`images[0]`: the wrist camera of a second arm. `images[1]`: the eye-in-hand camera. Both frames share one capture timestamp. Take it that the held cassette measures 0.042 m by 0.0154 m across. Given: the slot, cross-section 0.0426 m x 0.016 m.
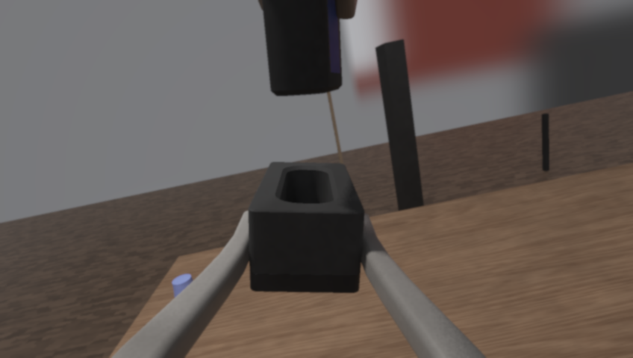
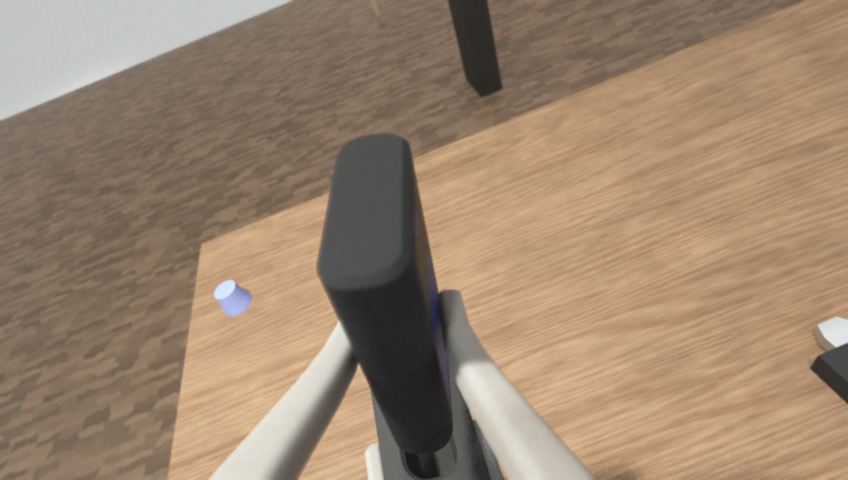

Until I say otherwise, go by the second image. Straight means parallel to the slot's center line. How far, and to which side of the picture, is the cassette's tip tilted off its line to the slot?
5.3° to the right
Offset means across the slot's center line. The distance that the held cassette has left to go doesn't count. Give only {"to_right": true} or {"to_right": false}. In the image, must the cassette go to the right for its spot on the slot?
{"to_right": false}
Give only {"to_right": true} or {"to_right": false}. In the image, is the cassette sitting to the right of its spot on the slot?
{"to_right": true}
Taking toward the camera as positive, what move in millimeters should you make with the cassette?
-6 mm
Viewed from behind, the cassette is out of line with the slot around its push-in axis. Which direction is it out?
Clockwise
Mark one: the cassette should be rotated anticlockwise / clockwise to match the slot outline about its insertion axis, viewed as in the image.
anticlockwise
